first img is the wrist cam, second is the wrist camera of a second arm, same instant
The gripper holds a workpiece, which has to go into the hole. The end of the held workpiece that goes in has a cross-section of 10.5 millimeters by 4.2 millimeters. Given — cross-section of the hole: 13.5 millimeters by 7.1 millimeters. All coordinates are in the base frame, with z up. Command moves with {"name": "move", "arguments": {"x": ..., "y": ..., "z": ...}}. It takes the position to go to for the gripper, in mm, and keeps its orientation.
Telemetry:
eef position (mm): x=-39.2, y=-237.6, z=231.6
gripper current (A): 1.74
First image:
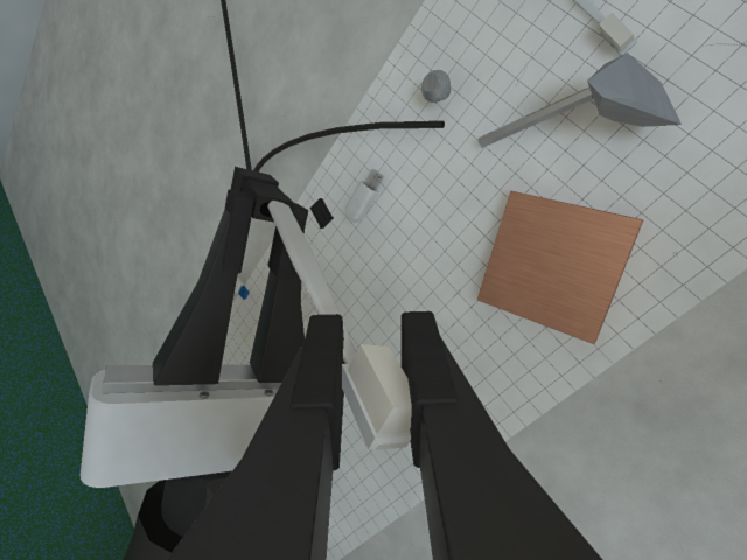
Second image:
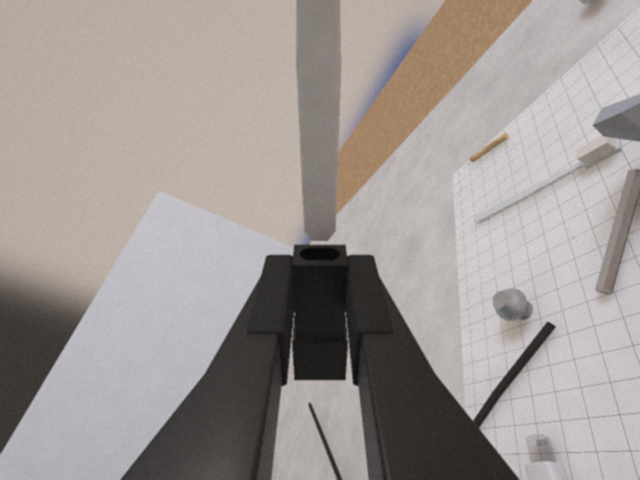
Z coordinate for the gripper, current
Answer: 231.6 mm
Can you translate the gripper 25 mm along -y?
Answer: {"name": "move", "arguments": {"x": -39.2, "y": -262.6, "z": 231.6}}
